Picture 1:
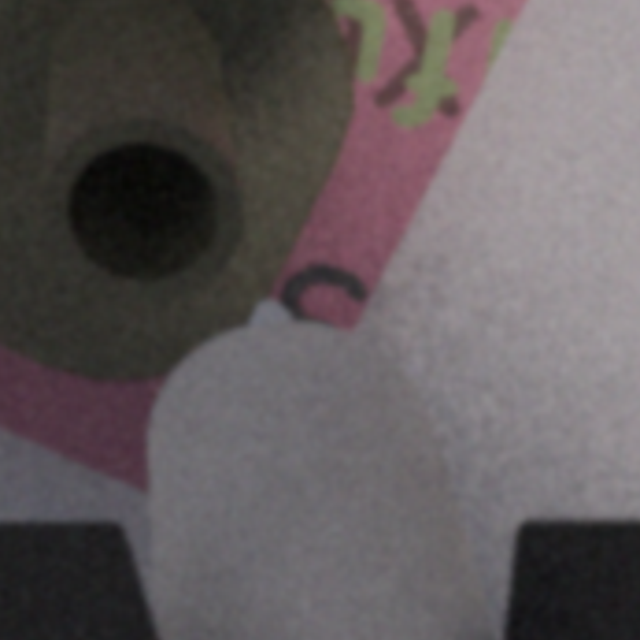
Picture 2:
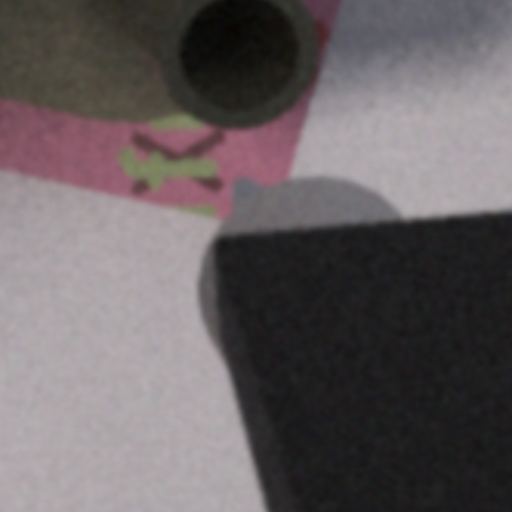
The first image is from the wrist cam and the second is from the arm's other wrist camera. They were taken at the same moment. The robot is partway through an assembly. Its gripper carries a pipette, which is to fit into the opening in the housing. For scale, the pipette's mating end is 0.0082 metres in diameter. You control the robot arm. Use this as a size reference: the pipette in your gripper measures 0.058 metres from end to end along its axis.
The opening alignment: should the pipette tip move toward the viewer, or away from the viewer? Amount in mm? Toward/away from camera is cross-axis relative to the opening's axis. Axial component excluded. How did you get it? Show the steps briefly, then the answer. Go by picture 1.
Picture 1: tip at (269, 313), opening at (142, 212)
Picture 2: tip at (242, 187), opening at (239, 52)
Let g be the gap along the axis, d the offset away from picture 1's camera, and s the offset to the right in picture 1
s ≈ 6.6 mm
In picture 1 it looks 5.9 mm out along the axis: 0.35 g + 0.94 d - 0.06 s = 5.9
In picture 2 it looks 7.0 mm out along the axis: 0.38 g - 0.42 d + 0.82 s = 7.0
Solving: g = 8.2 mm, d = 3.6 mm
Final answer: toward, 3.6 mm

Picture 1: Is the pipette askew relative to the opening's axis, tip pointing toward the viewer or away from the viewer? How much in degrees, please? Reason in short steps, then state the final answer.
Tip at (269, 313)
30 mm back along its center line: (312, 581)
If it were straight, that would be at (313, 569)
The difference has a component of 11.9 px away from the viewer
At about 20.07 px/mm, that's 11.9 / 20.07 = 0.6 mm
Its rear end leans asin(0.6 / 30) = 1° that way, so its tip points toward the viewer
Final answer: toward, 1 degree

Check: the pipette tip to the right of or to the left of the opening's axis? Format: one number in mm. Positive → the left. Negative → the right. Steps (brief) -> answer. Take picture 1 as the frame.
Tip at (269, 313), opening at (142, 212)
Gap along the axis ≈ 8.0 mm
Pushed straight in, it lands at (260, 261)
Its miss has a component of 112.0 px to the right
Scale that way ≈ 17.07 px/mm
Offset = 112.0 / 17.07 = 6.6 mm
Final answer: -6.6
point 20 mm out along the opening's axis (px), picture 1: (149, 345)
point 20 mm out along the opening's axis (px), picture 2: (324, 144)
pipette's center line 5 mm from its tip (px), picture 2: (261, 214)
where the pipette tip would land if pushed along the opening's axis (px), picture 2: (212, 149)
